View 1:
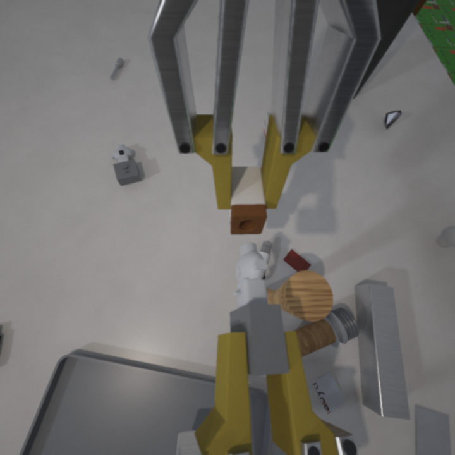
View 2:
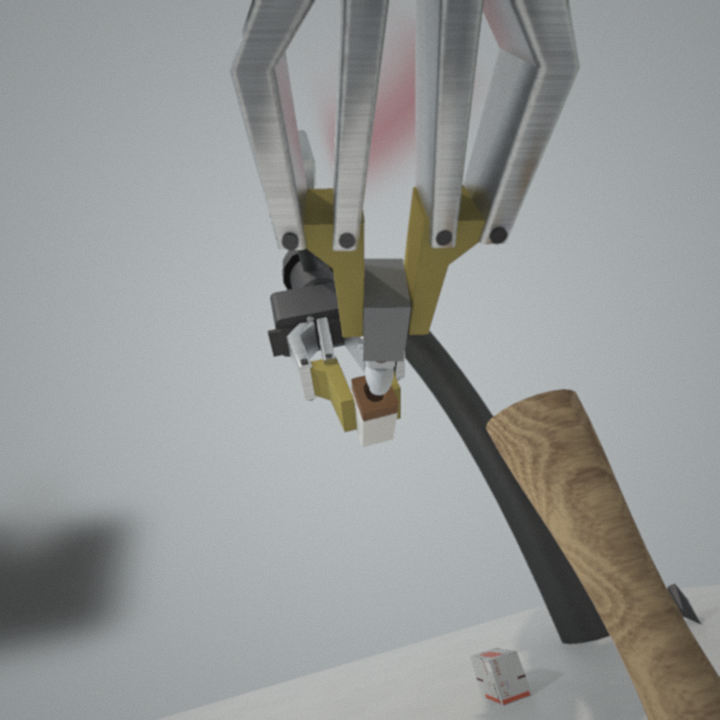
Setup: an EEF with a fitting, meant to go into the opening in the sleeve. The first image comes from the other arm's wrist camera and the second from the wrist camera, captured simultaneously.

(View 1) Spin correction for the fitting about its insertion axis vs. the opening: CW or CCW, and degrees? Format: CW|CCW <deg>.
CCW 16
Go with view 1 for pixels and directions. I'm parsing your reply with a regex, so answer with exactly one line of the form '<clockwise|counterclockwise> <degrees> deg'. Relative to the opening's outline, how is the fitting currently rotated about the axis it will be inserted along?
clockwise 16 deg
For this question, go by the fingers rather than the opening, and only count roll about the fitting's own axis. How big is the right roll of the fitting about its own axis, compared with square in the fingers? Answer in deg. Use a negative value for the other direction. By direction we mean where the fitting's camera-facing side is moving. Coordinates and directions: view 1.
3
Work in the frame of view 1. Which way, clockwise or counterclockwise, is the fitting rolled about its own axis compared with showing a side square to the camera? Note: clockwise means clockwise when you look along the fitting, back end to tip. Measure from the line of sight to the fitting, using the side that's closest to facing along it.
clockwise
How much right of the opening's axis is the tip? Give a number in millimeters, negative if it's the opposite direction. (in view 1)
-1
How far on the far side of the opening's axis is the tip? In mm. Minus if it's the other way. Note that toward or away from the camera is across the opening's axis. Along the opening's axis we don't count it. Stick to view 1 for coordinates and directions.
5
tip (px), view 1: (248, 246)
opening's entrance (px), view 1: (247, 226)
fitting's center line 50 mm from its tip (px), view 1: (255, 347)
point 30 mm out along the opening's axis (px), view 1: (251, 279)
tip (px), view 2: (377, 385)
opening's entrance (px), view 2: (374, 391)
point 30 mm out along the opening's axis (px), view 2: (376, 349)
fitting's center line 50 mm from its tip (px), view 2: (383, 301)
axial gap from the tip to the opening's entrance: 10 mm
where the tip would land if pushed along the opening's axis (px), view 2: (377, 398)
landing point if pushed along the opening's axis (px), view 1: (246, 229)
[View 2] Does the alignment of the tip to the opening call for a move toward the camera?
no
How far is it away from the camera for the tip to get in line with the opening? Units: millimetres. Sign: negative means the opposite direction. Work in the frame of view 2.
4
